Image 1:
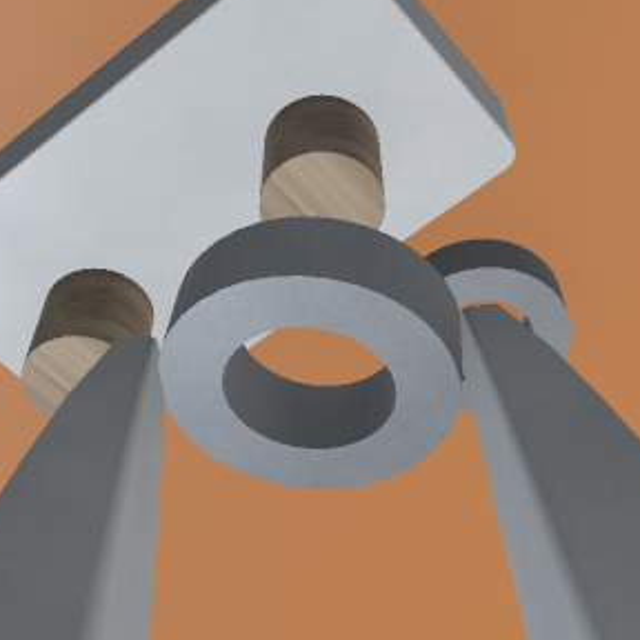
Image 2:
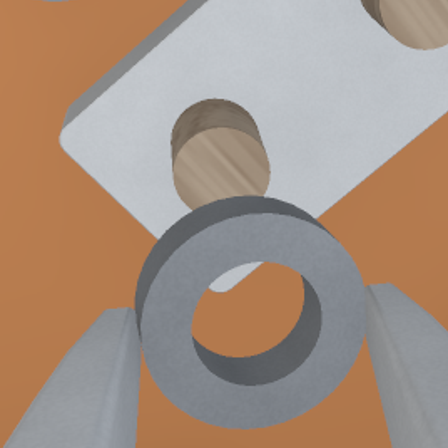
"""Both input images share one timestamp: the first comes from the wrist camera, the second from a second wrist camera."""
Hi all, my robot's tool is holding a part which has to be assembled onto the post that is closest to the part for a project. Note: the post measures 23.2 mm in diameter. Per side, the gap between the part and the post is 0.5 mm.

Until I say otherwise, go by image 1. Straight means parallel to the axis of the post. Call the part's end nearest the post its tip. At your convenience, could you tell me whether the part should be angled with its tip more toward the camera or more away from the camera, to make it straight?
Away

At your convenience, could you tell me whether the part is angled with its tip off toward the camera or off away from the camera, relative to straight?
Toward

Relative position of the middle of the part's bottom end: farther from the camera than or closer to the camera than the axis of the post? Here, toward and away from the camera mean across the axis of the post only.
Closer

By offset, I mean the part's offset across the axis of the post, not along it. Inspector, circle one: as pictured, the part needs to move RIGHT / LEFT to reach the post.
Right

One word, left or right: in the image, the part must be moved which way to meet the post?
right

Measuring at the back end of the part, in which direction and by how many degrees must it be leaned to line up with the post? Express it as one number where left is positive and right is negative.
-6°

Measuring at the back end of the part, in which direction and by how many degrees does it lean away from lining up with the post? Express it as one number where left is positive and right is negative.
+6°
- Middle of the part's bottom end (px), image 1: (319, 328)
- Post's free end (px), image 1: (322, 207)
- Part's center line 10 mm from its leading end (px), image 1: (311, 377)
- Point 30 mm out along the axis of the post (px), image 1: (323, 300)
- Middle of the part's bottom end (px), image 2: (244, 300)
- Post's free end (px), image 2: (222, 174)
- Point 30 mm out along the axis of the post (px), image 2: (232, 225)
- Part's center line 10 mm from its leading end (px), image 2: (255, 319)
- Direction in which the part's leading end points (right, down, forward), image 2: [-0.28, -0.30, 0.91]
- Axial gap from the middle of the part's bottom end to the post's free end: 48.2 mm
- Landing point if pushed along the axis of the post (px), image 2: (225, 204)
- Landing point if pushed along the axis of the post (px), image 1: (318, 170)

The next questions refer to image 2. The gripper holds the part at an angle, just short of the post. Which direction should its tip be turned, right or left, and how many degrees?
Right, 7 degrees

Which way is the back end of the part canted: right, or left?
It's canted right.
